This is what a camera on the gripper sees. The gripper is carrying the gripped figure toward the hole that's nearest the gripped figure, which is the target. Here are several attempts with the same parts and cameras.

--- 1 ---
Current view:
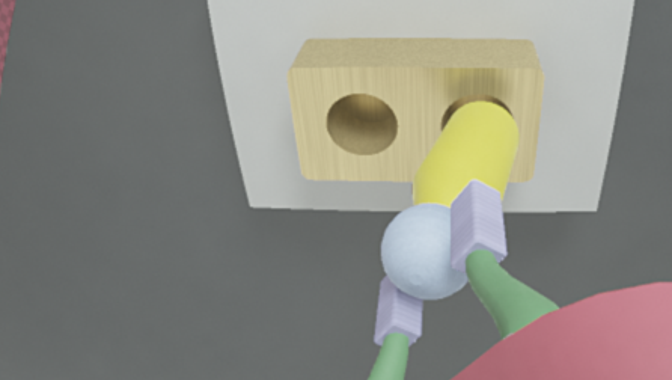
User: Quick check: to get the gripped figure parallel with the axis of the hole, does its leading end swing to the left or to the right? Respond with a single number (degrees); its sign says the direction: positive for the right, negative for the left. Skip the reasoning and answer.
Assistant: -12
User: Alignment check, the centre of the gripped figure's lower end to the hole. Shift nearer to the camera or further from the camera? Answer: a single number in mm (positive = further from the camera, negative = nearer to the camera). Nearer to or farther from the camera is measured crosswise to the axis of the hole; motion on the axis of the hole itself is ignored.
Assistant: +5.0
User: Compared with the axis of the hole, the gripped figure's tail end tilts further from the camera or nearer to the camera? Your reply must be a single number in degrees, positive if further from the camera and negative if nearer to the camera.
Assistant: -11
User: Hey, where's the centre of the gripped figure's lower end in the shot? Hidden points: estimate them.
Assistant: (483,135)
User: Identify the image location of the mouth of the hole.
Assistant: (477,126)
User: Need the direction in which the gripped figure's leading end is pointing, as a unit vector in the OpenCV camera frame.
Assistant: [0.23, -0.36, 0.91]

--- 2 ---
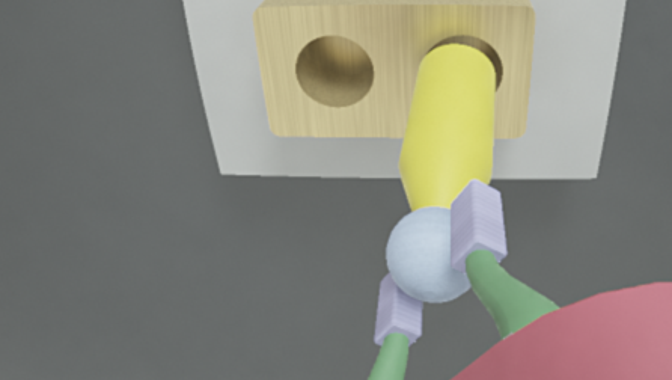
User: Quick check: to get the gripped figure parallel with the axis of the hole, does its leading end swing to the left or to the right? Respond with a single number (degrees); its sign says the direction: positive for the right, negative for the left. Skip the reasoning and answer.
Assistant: -5
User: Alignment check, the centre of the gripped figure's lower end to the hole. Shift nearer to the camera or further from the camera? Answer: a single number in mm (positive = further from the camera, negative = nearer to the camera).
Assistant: +0.7
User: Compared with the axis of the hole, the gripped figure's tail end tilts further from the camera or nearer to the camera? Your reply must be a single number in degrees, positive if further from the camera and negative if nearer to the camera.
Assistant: +8
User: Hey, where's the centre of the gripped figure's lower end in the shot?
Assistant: (456,76)
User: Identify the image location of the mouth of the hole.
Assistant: (462,72)
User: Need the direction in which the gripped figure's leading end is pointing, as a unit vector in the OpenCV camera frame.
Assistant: [0.08, -0.64, 0.76]

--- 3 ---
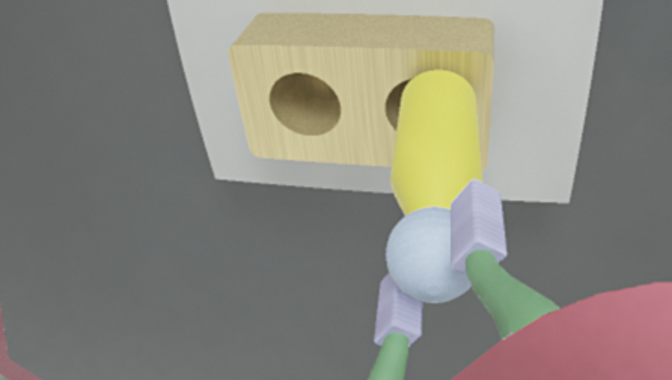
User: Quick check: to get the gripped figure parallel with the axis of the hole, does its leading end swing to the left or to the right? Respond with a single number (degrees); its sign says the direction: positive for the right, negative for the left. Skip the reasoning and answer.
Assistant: +4
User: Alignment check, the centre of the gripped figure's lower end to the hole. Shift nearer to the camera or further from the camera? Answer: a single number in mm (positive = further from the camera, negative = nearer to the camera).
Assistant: +5.8
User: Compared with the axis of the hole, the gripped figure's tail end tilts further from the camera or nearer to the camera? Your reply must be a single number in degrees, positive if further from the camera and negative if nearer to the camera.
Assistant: -5
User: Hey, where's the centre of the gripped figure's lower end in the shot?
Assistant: (438,103)
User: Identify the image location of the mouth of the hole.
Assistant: (423,111)
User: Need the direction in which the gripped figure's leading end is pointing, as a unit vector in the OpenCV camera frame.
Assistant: [0.00, -0.52, 0.85]

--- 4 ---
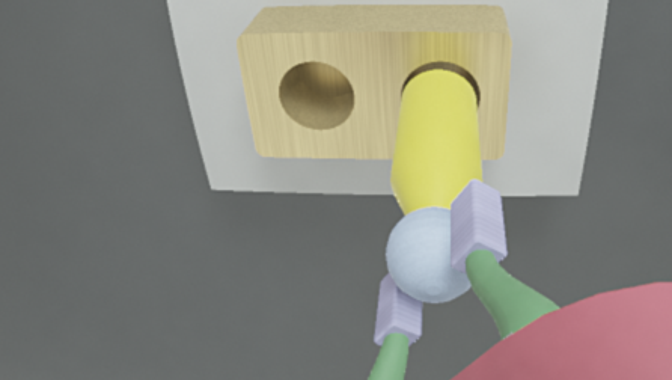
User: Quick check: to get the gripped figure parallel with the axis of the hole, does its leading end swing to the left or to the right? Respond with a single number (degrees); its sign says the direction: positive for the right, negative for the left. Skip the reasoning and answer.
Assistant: 0
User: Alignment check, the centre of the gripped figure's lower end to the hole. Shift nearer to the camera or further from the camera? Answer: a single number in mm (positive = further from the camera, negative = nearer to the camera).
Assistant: -0.8
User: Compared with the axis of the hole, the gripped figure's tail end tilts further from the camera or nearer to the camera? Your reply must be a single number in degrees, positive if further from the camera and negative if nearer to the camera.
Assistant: 0
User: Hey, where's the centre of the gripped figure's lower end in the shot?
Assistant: (438,103)
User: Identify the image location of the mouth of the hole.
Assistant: (440,97)
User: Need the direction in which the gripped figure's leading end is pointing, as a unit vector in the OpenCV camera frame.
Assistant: [0.00, -0.52, 0.85]

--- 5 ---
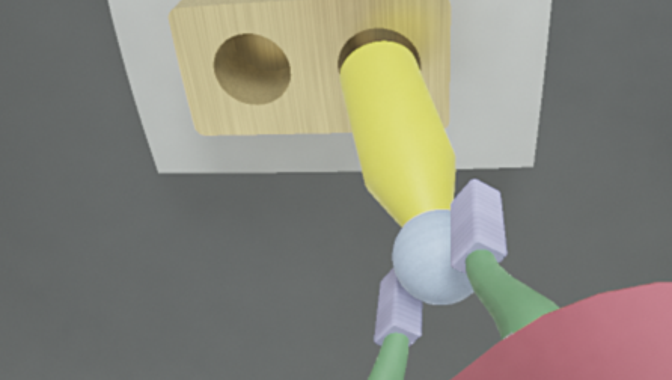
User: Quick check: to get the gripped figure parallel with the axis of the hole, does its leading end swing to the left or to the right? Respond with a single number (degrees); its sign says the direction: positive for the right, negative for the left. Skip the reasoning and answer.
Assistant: +15
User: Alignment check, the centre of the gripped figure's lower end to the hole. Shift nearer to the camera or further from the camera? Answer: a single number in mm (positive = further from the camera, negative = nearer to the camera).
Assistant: -0.7
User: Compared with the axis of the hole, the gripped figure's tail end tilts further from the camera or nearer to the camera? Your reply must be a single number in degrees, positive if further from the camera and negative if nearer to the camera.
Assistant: +8
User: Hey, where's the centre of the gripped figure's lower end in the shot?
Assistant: (378,73)
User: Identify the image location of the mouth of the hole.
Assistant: (379,66)
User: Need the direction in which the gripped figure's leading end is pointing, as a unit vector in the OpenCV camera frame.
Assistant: [-0.29, -0.66, 0.69]

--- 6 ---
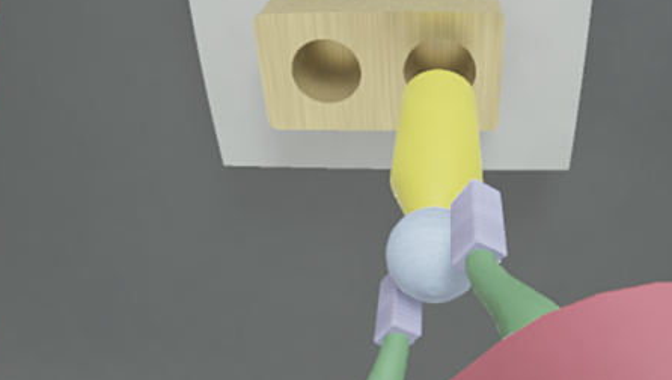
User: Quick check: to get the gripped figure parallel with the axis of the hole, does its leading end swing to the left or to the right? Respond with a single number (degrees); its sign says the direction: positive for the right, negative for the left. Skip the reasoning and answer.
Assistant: 0
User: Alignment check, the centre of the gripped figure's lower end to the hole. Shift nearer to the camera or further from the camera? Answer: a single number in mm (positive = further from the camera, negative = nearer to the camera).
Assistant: 0.0
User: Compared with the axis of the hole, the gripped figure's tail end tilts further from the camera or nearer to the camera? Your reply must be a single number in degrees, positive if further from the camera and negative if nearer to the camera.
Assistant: 0
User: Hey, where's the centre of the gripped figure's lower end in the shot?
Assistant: (438,103)
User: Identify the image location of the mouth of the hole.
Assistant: (439,72)
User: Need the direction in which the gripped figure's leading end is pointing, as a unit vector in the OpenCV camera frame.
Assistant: [0.00, -0.52, 0.85]

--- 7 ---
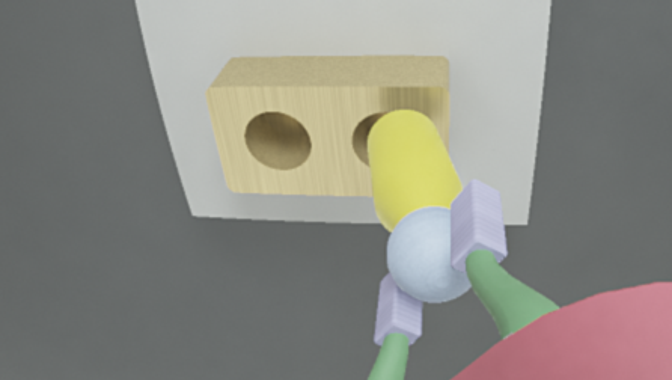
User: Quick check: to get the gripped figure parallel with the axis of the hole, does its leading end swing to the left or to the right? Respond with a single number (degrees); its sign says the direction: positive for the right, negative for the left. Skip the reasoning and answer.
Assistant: +8
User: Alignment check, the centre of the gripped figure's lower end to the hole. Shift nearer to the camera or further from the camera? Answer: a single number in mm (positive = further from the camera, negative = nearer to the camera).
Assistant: +9.6
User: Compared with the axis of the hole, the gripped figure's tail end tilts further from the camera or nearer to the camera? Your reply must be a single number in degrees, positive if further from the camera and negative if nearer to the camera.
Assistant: -14
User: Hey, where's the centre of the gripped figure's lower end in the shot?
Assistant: (403,144)
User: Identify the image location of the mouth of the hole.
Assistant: (387,143)
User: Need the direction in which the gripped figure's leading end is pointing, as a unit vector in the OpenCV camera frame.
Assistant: [-0.18, -0.33, 0.93]

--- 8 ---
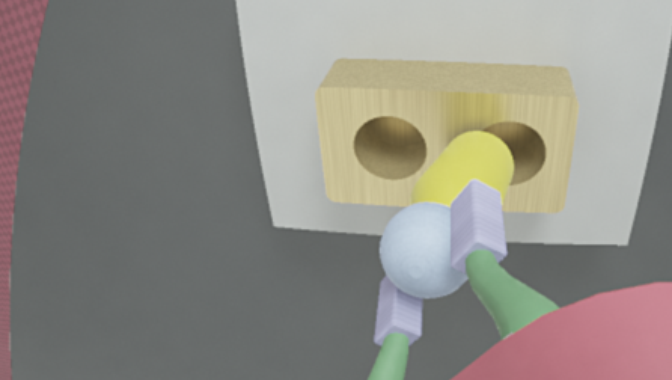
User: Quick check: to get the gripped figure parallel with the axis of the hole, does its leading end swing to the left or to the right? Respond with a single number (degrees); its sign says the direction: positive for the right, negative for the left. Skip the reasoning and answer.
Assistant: -8
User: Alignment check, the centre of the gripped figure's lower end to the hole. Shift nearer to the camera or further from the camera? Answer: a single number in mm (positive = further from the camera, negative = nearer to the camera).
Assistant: -0.7
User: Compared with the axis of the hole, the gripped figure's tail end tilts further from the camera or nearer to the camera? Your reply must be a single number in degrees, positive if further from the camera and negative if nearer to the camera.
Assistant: -17
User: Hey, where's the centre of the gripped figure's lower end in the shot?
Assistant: (478,166)
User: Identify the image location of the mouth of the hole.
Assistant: (508,154)
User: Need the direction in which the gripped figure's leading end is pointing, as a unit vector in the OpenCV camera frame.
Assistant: [0.21, -0.20, 0.96]
